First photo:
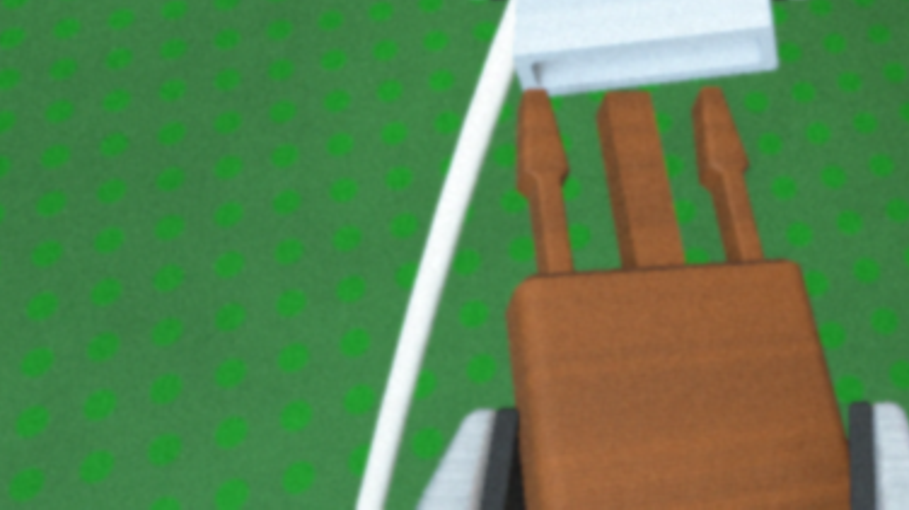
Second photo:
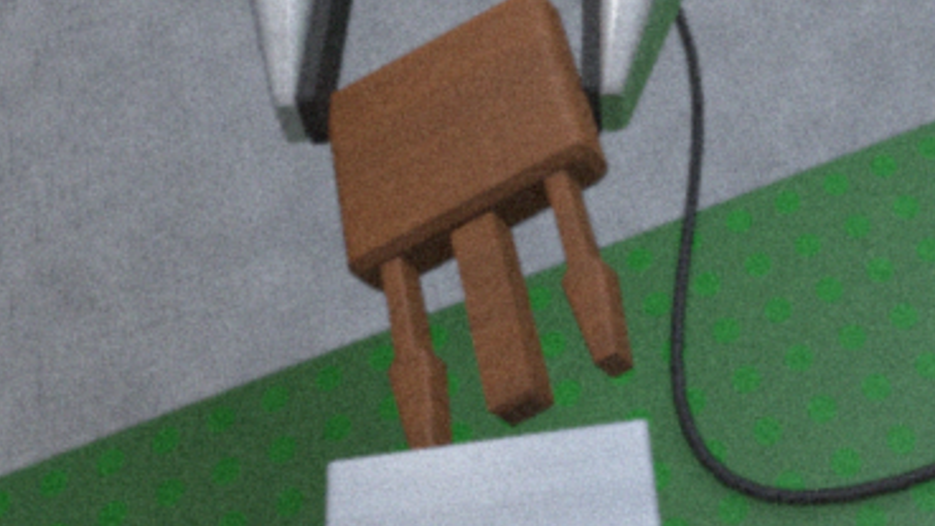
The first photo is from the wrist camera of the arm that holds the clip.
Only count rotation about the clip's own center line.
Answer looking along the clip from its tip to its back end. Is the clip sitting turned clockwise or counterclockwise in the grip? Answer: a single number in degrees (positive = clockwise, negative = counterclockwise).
-22.9
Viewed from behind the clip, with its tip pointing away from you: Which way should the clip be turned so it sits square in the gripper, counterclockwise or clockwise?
counterclockwise
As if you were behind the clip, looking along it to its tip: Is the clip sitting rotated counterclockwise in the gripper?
no
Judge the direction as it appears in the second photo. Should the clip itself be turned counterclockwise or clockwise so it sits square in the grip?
clockwise
